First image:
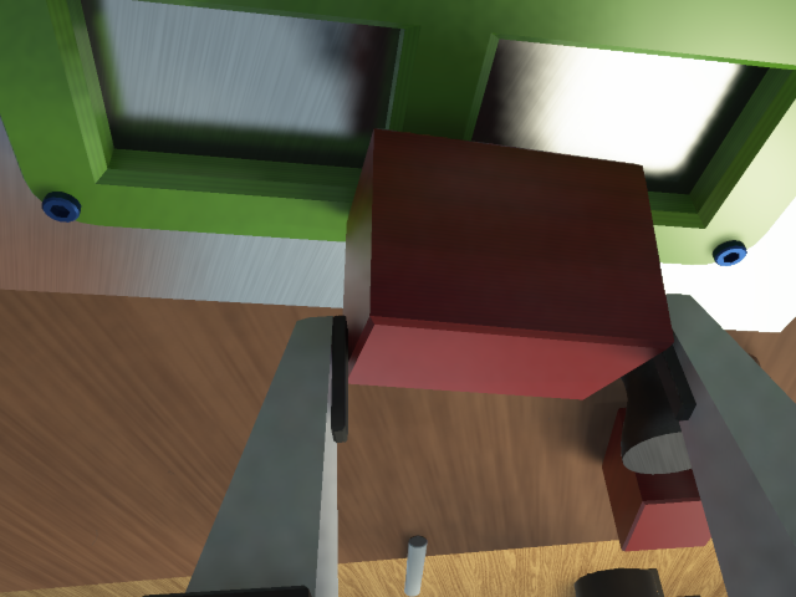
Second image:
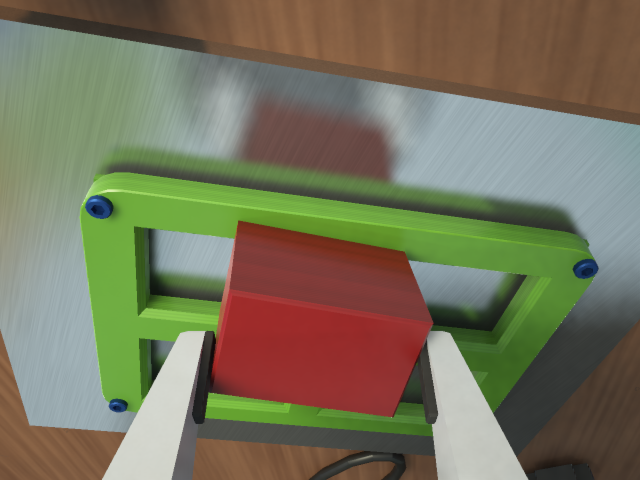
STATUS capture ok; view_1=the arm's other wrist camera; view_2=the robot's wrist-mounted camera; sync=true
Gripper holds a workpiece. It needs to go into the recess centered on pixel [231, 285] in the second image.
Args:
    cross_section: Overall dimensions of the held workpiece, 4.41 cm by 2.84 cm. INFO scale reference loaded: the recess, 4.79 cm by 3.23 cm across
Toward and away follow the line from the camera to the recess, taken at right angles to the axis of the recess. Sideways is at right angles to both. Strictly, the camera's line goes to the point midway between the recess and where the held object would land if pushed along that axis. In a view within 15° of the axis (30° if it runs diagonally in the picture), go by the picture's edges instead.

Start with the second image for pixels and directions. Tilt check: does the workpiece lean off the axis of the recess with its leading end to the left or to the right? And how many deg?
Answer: Left, 1°
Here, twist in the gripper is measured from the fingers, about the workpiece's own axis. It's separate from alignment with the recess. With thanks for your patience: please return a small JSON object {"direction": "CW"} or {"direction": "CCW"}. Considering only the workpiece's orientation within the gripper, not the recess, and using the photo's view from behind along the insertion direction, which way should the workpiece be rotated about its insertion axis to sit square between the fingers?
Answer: {"direction": "CCW"}
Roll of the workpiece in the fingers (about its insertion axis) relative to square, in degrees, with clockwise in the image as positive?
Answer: 14°
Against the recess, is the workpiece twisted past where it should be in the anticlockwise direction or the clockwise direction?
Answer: clockwise
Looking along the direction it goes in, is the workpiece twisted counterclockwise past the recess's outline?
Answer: No.
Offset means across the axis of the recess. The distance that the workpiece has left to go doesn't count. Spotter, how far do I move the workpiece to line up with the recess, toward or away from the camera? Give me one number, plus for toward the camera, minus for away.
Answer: -7.9 mm
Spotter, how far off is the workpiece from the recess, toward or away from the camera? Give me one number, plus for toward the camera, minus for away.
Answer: +7.9 mm
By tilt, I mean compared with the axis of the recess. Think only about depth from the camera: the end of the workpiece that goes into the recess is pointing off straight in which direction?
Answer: Away from the camera
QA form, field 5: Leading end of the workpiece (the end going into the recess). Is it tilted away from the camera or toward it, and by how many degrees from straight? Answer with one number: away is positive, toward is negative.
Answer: 14°
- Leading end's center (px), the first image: (483, 192)
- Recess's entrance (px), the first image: (613, 145)
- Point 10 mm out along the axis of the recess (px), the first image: (628, 185)
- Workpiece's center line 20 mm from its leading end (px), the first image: (489, 296)
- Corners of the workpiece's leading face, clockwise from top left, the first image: (378, 128), (634, 163), (564, 241), (351, 217)
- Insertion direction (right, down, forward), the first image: [-0.03, -0.78, 0.63]
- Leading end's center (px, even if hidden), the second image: (310, 280)
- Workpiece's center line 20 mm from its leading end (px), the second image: (314, 326)
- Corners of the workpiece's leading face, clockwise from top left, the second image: (241, 222), (400, 252), (371, 331), (223, 307)
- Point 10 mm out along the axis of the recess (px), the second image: (227, 313)
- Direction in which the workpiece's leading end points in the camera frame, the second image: [-0.06, -0.47, 0.88]
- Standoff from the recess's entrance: 3.6 mm
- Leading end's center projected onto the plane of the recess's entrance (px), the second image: (310, 270)
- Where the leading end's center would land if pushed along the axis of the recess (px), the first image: (481, 178)
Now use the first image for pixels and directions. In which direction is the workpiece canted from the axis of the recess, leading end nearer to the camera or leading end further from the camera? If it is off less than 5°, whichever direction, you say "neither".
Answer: Nearer
